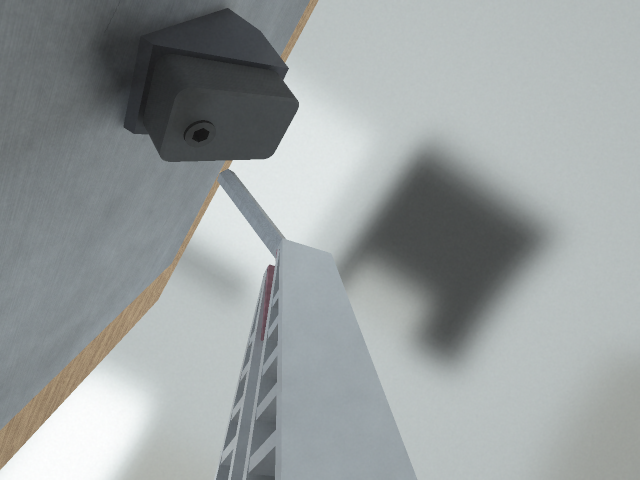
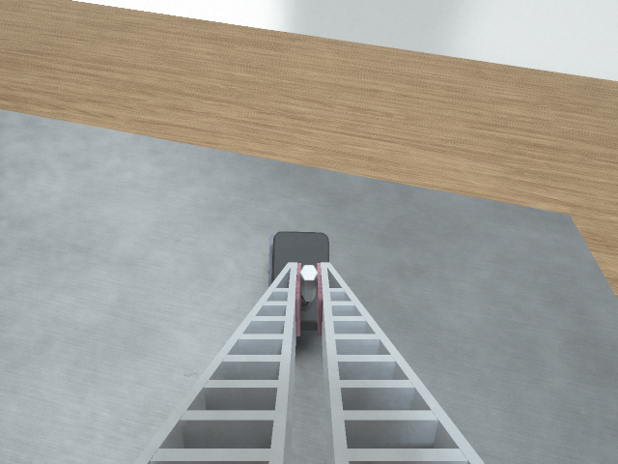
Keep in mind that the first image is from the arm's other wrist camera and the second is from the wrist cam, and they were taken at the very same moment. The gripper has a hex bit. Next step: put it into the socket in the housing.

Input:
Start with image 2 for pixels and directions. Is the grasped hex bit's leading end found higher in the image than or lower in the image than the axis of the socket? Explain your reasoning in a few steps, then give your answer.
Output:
Tip at (308, 295), socket at (303, 300)
Gap along the axis ≈ 18.1 mm
Pushed straight in, it lands at (305, 298)
Its miss has a component of 2.0 px up in the image
Scale that way ≈ 1.89 px/mm
Offset = 2.0 / 1.89 = 1.1 mm
Final answer: Higher

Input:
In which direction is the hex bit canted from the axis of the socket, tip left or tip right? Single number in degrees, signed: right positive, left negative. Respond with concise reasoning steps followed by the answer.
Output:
Tip at (308, 295)
50 mm back along its center line: (308, 279)
If it were straight, that would be at (324, 285)
The difference has a component of 15.0 px left
At about 2.74 px/mm, that's 15.0 / 2.74 = 5.5 mm
Its tail end leans asin(5.5 / 50) = 6° that way, so its tip points right
Final answer: 6

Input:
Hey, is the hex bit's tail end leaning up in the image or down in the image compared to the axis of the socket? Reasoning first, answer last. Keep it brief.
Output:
Tip at (308, 295)
50 mm back along its center line: (308, 279)
If it were straight, that would be at (324, 285)
The difference has a component of 6.0 px up in the image
At about 2.77 px/mm, that's 6.0 / 2.77 = 2.2 mm
Its tail end leans asin(2.2 / 50) = 3° that way, so its tip points down in the image
Final answer: Up
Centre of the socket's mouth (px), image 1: (200, 135)
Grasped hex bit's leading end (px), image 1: (224, 175)
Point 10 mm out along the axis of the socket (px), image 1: (212, 156)
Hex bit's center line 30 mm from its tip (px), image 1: (274, 239)
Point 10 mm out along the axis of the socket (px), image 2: (305, 299)
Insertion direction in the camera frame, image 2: [-0.11, 0.24, 0.96]
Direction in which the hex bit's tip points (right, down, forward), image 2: [0.00, 0.29, 0.96]
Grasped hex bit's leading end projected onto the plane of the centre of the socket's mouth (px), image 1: (202, 137)
